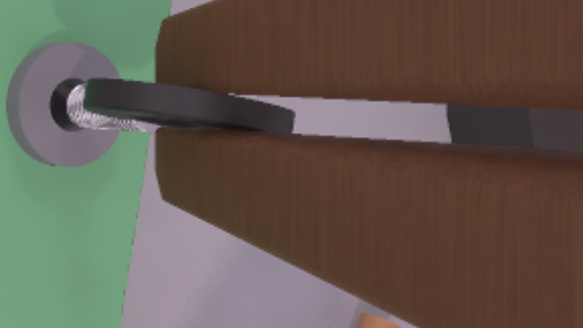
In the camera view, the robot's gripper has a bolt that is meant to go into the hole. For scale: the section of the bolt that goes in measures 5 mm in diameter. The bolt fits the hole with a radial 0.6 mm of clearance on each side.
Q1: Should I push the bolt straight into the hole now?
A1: Yes. It's lined up and straight, so slide it straight in.
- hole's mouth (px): [73, 104]
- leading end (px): [84, 105]
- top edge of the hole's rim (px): [74, 77]
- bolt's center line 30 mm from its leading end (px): [244, 114]
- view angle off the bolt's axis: 31°
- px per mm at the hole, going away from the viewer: 7.6
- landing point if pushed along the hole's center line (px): [73, 104]
